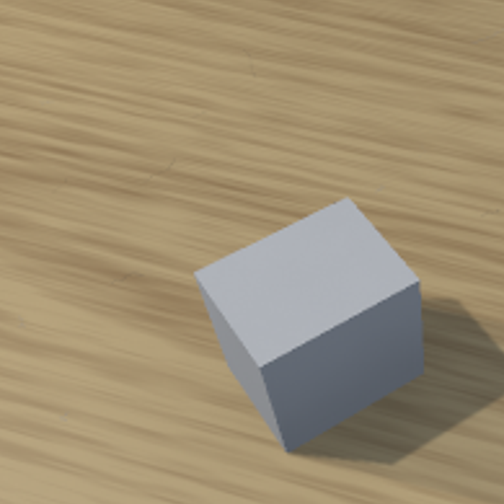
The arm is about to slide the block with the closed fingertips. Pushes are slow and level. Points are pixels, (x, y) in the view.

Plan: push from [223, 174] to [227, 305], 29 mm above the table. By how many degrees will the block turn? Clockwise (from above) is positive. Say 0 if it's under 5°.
-35

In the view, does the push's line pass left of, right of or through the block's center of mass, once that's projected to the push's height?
Left of it

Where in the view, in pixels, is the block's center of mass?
[317, 326]

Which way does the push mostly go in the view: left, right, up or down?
down
